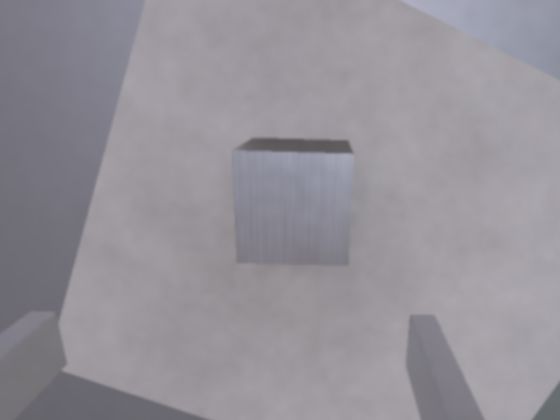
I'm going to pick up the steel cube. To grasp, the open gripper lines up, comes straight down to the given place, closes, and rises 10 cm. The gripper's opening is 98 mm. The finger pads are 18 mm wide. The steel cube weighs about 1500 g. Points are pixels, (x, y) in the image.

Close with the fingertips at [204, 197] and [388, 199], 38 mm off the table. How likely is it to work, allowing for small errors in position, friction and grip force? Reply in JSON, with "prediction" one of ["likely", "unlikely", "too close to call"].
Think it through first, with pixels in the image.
Way in: clear.
The fingers overlap it by 19 mm from their tips.
Width at the pads: 56 mm
Once gripped, the pads press on it head-on.
Weight: about 1500 g
Center of mass: [297, 196], 2 mm horizontally from the middle of where it's gripped
The pads can hold that.
Answer: {"prediction": "likely"}
